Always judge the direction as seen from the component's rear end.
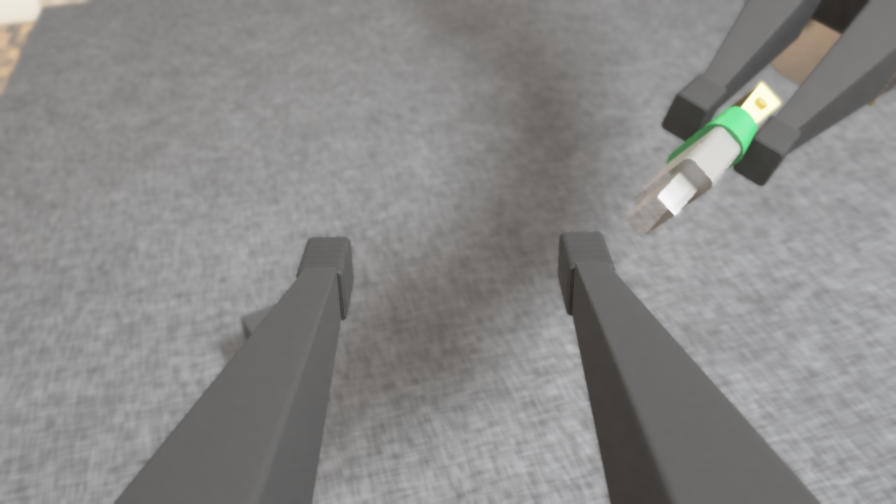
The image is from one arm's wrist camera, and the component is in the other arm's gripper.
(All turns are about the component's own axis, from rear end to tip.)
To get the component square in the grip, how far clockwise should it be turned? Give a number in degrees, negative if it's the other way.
20
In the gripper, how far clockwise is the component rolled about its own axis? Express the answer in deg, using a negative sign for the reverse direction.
-20
